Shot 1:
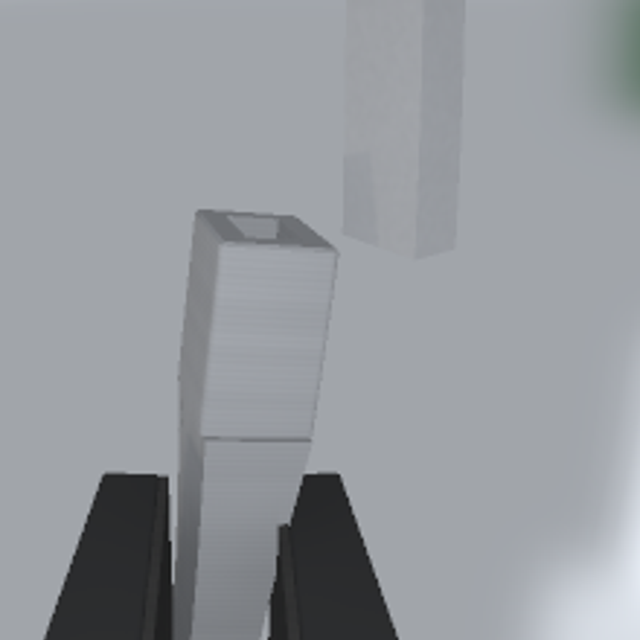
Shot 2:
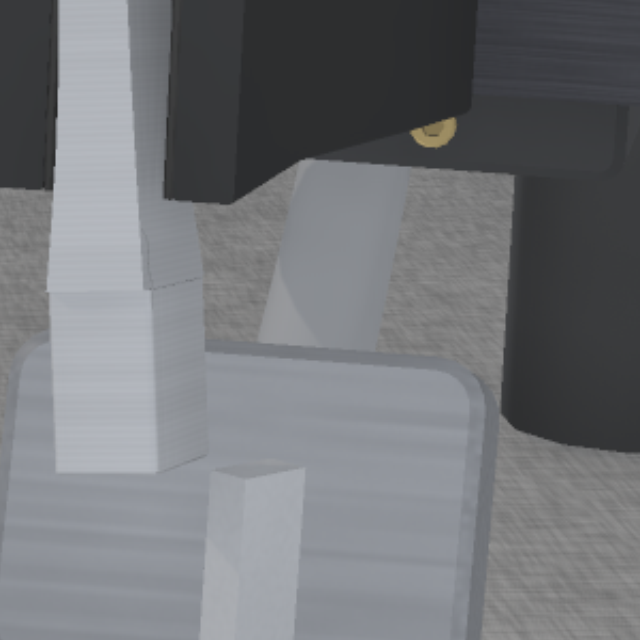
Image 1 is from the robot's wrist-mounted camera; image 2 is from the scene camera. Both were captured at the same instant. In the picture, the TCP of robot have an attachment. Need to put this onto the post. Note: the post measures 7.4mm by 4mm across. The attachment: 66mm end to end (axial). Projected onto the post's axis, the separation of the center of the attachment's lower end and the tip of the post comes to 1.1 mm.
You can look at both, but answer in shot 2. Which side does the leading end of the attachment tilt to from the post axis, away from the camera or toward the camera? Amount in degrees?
toward, 6 degrees

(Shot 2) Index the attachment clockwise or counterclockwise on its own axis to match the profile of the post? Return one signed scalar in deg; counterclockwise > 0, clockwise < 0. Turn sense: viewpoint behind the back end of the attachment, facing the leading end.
-24

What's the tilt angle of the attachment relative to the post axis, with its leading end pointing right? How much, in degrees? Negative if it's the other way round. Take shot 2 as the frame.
6

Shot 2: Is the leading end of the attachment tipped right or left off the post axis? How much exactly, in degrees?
right, 6 degrees

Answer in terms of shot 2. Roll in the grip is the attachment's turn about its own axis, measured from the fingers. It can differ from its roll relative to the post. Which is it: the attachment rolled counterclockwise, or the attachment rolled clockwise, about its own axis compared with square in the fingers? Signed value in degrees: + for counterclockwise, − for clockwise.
-11

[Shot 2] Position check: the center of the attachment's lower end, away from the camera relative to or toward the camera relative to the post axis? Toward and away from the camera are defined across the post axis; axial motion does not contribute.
toward

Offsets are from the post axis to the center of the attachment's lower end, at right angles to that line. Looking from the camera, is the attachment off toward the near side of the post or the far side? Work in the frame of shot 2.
Near side
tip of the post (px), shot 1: (397, 241)
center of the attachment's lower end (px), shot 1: (263, 227)
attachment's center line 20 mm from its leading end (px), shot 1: (234, 461)
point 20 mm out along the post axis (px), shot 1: (383, 485)
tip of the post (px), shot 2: (258, 468)
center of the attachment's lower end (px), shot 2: (133, 465)
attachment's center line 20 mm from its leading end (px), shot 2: (124, 222)
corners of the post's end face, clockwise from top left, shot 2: (210, 469), (271, 458), (305, 467), (245, 479)
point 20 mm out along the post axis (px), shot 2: (274, 234)
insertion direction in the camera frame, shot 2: [-0.08, 0.99, 0.13]
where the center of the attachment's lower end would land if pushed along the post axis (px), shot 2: (132, 479)
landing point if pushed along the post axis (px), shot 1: (263, 213)

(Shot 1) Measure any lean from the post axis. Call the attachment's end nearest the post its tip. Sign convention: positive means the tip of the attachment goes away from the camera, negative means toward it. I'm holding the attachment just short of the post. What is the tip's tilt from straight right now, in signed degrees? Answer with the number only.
6

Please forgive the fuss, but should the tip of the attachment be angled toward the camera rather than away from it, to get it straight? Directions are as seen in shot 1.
Yes
